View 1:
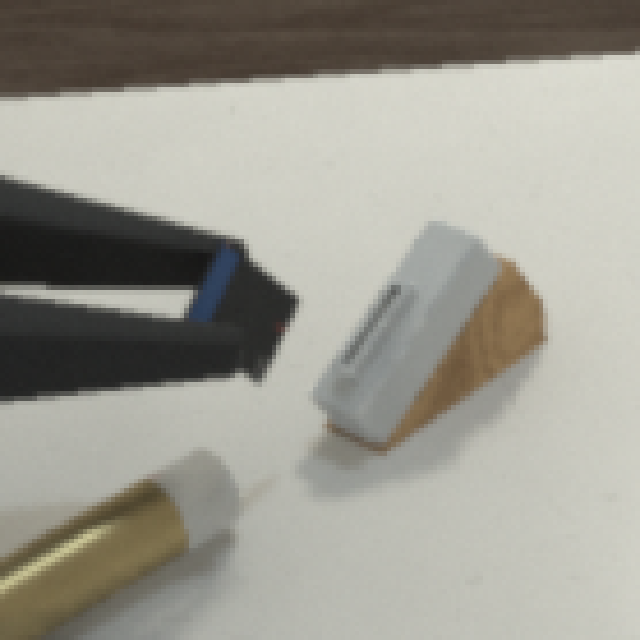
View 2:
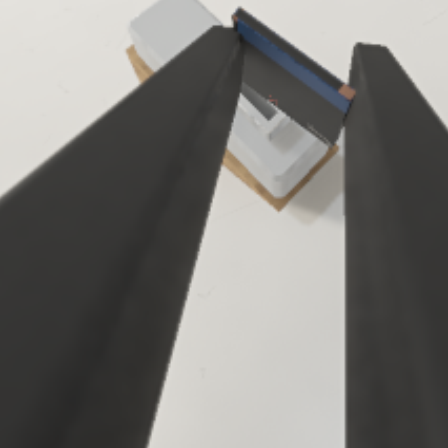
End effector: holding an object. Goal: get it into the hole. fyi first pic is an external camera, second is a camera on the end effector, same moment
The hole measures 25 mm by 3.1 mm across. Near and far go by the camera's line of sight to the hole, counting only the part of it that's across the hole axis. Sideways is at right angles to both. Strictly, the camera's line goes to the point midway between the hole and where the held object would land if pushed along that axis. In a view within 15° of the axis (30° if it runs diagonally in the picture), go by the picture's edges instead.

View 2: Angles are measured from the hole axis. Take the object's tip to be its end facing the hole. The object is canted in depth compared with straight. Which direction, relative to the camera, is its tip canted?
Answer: Away from the camera
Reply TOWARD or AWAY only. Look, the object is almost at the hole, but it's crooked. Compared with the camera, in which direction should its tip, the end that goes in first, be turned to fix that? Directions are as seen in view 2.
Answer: TOWARD
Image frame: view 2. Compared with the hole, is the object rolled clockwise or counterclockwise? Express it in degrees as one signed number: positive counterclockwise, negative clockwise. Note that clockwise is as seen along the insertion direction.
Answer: 8
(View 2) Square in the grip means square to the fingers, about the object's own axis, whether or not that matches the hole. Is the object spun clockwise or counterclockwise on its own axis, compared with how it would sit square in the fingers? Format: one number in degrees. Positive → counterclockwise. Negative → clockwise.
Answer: -31
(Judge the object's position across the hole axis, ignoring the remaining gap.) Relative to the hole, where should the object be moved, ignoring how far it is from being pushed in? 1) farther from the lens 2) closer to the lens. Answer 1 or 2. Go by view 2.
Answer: 1
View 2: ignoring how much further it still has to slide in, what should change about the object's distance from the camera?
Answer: make it farther
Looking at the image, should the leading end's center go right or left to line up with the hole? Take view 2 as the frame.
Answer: Left
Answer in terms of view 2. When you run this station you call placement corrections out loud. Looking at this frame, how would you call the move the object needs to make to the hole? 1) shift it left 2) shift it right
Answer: 1
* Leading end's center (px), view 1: [279, 341]
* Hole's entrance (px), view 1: [371, 324]
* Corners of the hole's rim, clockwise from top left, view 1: [393, 284], [401, 288], [348, 365], [339, 361]
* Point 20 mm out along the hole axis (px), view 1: [335, 284]
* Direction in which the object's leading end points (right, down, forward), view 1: [0.46, 0.49, 0.74]
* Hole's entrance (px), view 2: [238, 82]
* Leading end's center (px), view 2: [287, 109]
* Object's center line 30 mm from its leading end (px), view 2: [292, 56]
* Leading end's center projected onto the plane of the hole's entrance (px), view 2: [287, 146]
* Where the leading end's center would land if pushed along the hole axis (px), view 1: [320, 384]
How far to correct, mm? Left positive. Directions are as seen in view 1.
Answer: -19.9 mm
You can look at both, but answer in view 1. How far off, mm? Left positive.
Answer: 19.9 mm
